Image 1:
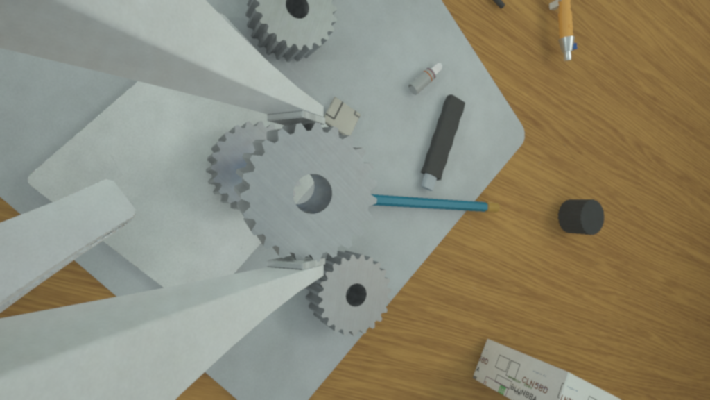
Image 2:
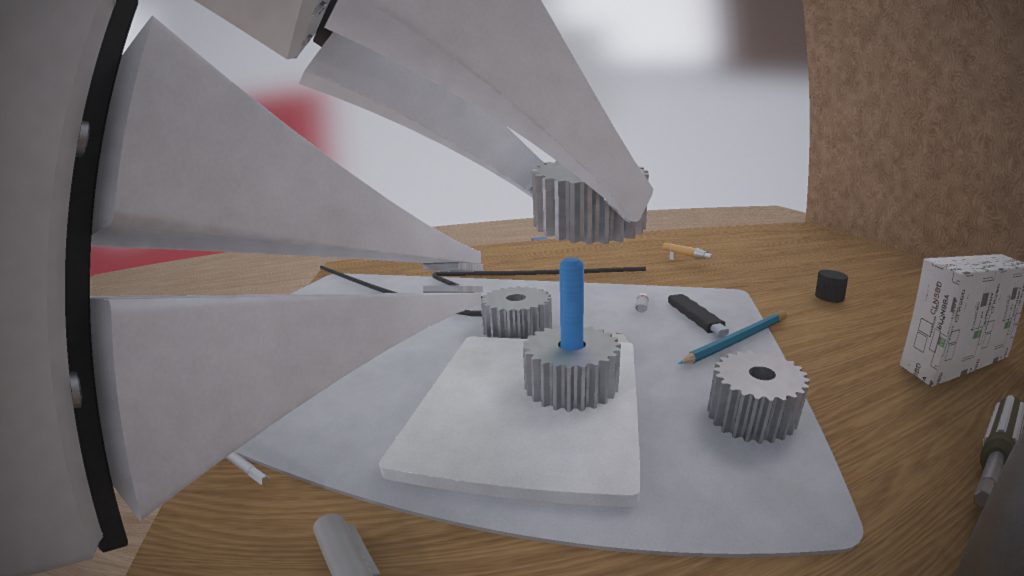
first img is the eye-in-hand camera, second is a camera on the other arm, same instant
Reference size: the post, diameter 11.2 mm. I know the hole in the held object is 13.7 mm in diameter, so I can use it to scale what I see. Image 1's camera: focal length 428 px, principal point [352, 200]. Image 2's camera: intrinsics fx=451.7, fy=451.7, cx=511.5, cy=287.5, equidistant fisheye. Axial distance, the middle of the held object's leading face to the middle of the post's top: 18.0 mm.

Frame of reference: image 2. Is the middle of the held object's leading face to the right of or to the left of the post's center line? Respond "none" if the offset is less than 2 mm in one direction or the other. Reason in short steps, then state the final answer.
Leading end at [589, 223], post at [571, 259]
Gap along the axis ≈ 18.0 mm
Pushed straight on, it lands at [590, 264]
Its miss has a component of 18.6 px right
Scale that way ≈ 2.26 px/mm
Offset = 18.6 / 2.26 = 8.2 mm
=> Right

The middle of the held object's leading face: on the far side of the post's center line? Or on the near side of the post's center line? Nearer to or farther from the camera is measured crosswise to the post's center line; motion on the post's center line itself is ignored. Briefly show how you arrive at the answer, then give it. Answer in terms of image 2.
Image 2: leading end at [589, 223], post at [571, 259]
Image 1: leading end at [297, 186], post at [281, 160]
Let g be the gap along the axis, d the offset away from image 2's camera, and s the offset to the right in image 2
s ≈ 8.2 mm
In image 2 it looks 15.1 mm out along the axis: 0.96 g + 0.26 d - 0.01 s = 15.1
In image 1 it looks 2.5 mm out along the axis: 0.28 g + 0.81 d + 0.51 s = 2.5
Solving: g = 18.1 mm, d = -8.3 mm
=> Near side

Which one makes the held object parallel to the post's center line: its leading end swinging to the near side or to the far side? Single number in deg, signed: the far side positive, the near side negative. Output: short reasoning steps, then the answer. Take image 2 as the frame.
If it were straight, the held object would be seen about 79° from end-on
It's seen about 71° from end-on
Its back end leans 79 - 71 = 8° to the near side, so its leading end points to the far side
=> -8

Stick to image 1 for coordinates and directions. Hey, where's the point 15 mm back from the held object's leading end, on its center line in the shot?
[306, 191]

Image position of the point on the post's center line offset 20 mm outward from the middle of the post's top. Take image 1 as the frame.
[296, 155]

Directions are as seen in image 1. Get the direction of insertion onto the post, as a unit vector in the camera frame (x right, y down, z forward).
[-0.42, 0.00, 0.91]

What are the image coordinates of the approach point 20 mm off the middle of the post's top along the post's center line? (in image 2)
[570, 215]

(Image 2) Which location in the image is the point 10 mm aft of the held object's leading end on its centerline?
[590, 200]

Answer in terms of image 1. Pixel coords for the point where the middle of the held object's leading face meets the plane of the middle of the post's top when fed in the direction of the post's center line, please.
[284, 188]

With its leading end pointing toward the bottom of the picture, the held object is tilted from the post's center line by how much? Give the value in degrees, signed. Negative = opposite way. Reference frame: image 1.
-6

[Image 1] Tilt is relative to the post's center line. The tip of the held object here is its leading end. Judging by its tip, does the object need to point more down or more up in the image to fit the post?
down
